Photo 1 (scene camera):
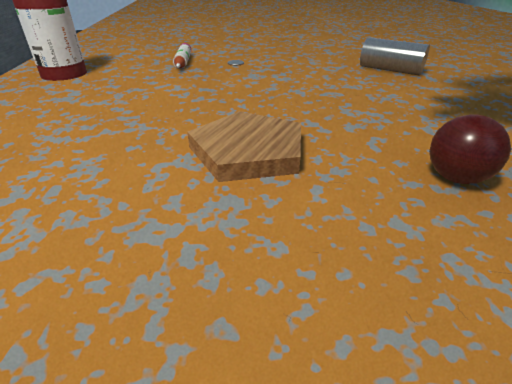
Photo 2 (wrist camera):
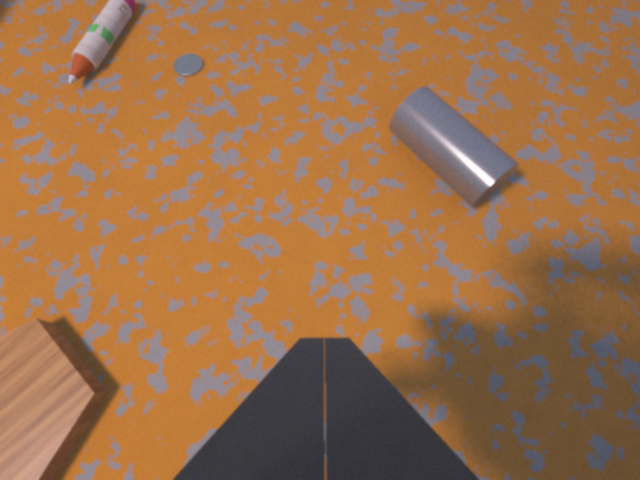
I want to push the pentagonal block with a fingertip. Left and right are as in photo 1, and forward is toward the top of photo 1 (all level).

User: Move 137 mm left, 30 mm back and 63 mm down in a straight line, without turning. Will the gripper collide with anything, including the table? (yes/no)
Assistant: no
